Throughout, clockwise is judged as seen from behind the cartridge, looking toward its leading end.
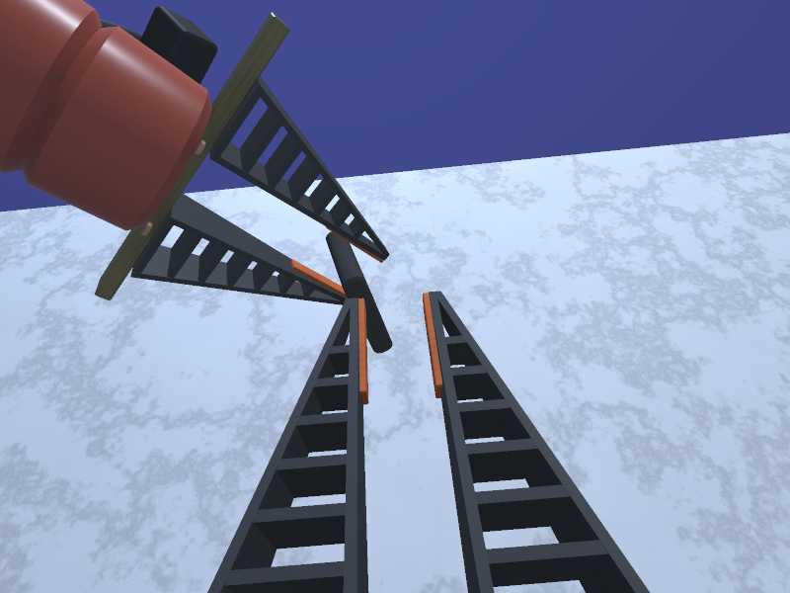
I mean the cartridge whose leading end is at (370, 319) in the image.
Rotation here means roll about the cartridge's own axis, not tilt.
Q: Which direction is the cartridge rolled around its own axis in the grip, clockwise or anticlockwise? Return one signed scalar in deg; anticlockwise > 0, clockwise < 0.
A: 30
